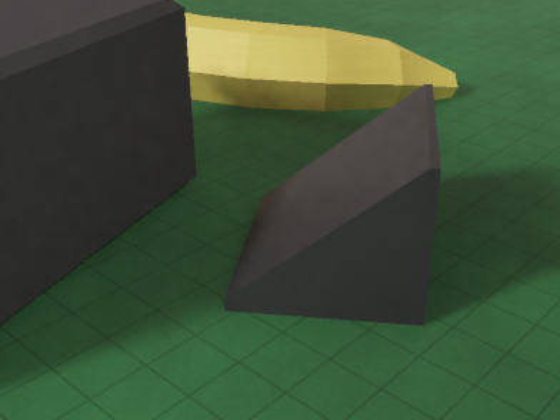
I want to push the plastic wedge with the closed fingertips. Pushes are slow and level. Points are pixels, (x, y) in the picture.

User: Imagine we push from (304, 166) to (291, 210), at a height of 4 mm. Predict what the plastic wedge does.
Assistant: It slides, and turns counterclockwise by about 15° (seen from above).
